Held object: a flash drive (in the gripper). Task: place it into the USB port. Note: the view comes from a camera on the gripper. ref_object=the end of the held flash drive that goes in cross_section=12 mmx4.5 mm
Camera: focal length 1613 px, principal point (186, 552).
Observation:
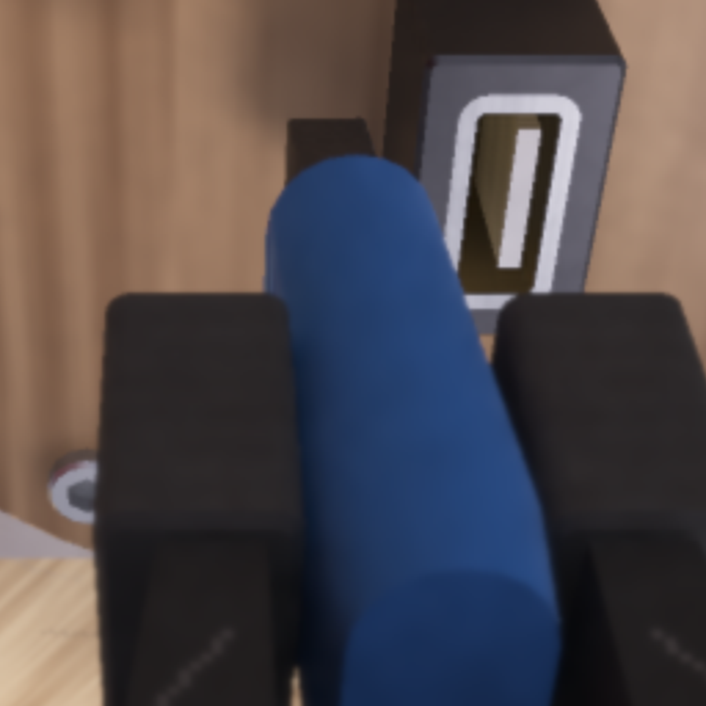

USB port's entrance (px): (506, 206)
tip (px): (321, 213)
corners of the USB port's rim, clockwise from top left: (477, 112), (563, 112), (533, 294), (454, 294)
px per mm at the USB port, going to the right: 16.7
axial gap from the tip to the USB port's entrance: 3.9 mm
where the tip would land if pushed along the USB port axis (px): (317, 181)
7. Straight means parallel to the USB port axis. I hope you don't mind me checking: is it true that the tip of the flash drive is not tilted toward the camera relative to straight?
Yes
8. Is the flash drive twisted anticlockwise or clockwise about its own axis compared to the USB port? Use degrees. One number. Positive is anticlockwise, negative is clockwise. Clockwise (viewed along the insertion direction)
0
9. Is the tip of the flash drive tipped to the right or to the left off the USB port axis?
left
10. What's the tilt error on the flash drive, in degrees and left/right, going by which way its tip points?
3° left
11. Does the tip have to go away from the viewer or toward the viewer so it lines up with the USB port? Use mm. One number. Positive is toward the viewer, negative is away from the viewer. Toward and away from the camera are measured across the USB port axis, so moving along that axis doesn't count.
-4.9
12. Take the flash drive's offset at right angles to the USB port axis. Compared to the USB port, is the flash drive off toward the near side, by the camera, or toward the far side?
Toward the near side, 4.9 mm.
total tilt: 5 degrees
